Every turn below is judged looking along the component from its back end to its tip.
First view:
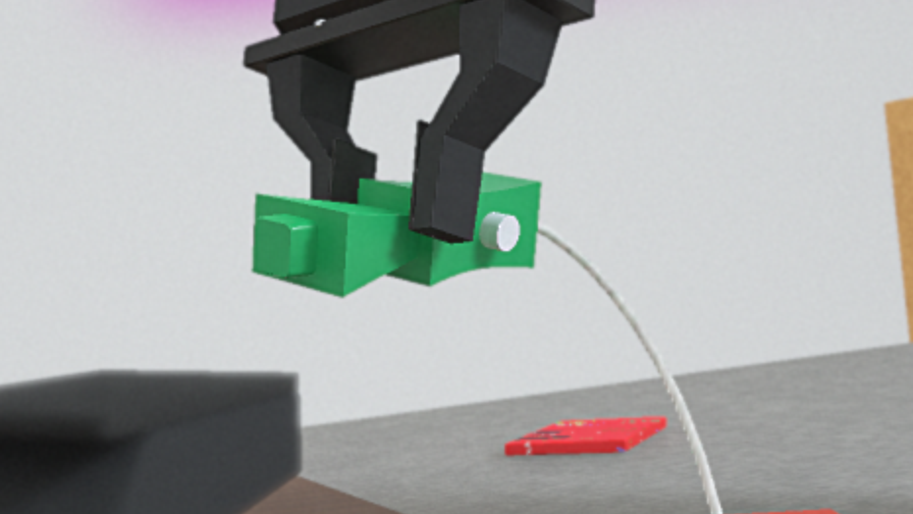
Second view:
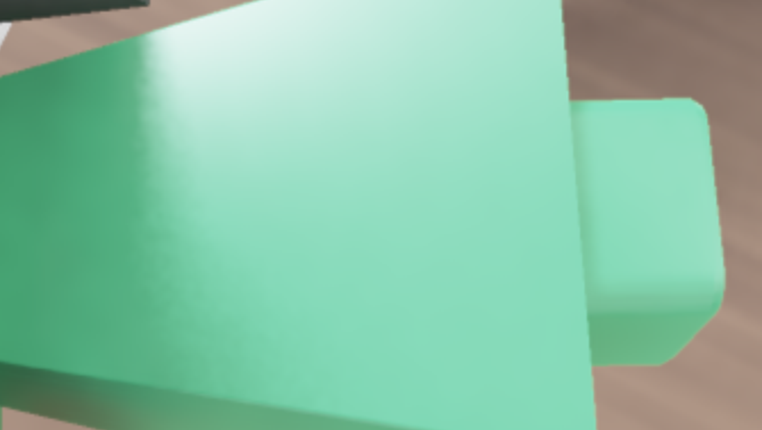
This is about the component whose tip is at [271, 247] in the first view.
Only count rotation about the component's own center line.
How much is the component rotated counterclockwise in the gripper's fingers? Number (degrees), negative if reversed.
16
